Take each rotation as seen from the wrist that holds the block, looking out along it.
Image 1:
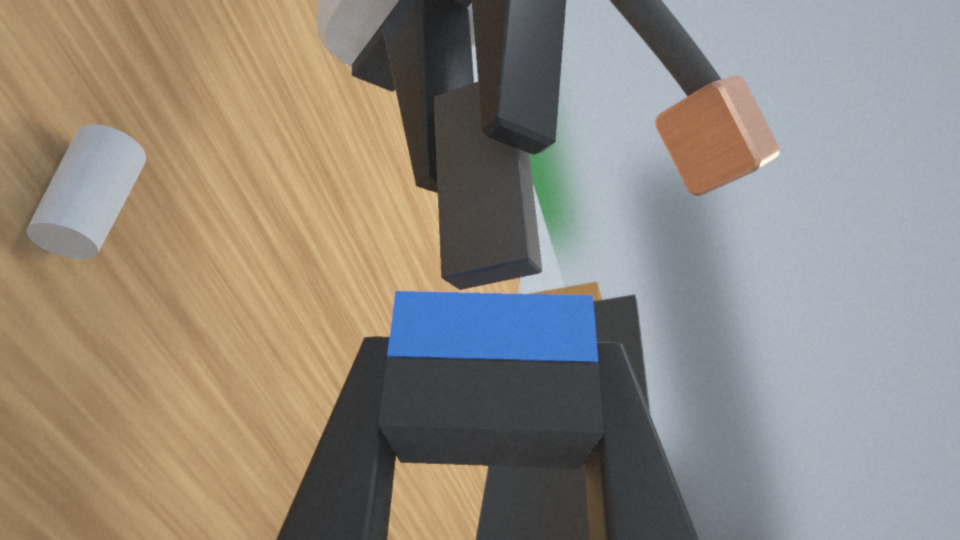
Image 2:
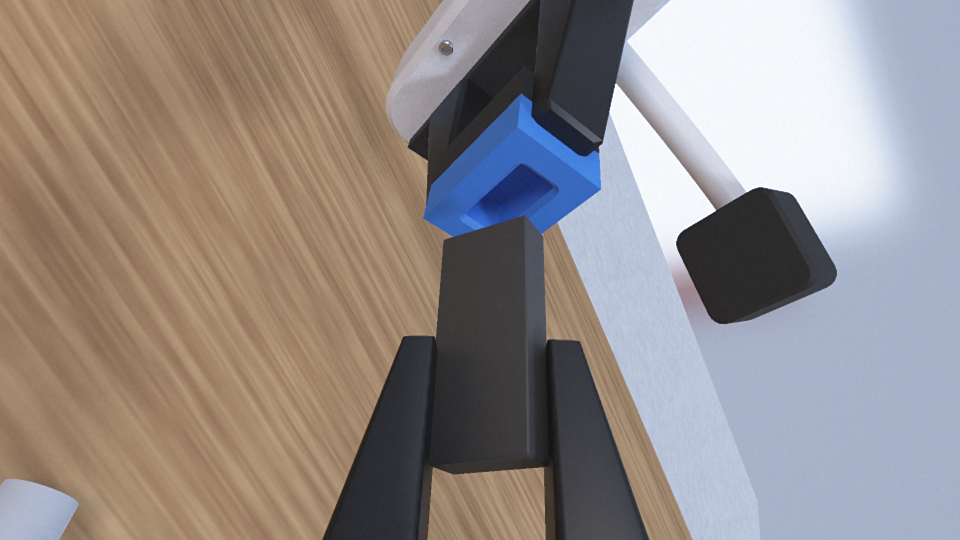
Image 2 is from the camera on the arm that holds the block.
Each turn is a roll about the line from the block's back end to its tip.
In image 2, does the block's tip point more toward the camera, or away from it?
Away
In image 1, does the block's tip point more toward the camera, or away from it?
Toward
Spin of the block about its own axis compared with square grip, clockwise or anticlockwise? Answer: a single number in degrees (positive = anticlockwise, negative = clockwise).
29
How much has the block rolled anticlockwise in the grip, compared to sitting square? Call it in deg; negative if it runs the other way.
29
